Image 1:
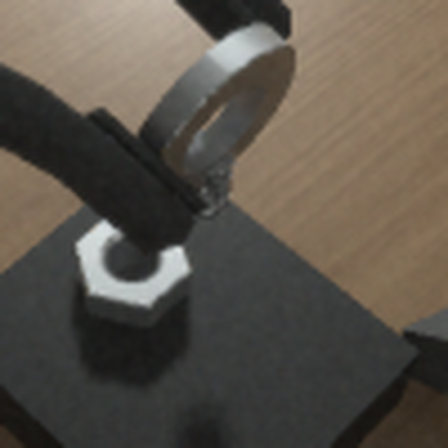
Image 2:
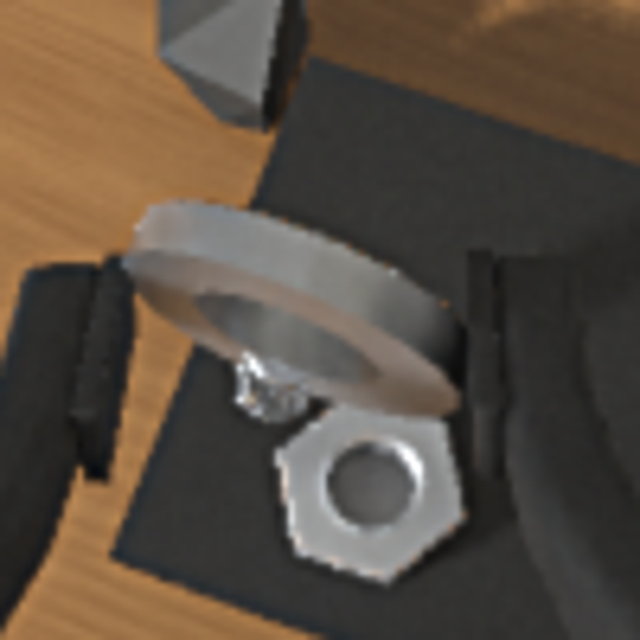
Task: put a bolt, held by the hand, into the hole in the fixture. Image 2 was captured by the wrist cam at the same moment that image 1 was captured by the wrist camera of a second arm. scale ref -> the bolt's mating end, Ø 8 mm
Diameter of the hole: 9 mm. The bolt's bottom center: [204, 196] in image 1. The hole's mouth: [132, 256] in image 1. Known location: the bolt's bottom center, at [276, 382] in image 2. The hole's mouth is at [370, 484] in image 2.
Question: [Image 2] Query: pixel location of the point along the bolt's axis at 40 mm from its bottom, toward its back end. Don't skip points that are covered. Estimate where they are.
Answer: [312, 264]
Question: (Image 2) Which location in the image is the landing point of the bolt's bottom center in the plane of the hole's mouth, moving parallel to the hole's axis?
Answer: [282, 400]
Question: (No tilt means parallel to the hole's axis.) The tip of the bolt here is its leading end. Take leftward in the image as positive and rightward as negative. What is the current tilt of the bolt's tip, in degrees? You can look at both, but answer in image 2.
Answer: 7°
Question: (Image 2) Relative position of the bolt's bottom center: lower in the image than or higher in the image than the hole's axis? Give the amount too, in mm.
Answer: Higher, 9 mm
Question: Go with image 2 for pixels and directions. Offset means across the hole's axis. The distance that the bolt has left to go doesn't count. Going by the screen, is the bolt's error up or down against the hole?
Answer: The error is up on the screen.
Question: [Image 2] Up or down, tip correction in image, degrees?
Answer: Up 4°
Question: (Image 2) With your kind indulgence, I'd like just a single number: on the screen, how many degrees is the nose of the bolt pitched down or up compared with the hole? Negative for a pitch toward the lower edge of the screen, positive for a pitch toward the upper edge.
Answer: -4°
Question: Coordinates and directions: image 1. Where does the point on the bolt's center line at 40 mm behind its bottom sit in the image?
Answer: [218, 66]
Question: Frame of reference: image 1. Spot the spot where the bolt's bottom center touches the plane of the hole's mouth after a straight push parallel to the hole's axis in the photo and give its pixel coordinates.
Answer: [201, 233]
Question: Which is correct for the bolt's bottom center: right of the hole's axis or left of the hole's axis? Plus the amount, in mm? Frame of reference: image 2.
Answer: Left, 9 mm
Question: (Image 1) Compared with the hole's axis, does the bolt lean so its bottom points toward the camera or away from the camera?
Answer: Away
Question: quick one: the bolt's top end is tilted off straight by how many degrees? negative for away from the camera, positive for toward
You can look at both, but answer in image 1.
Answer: +8°
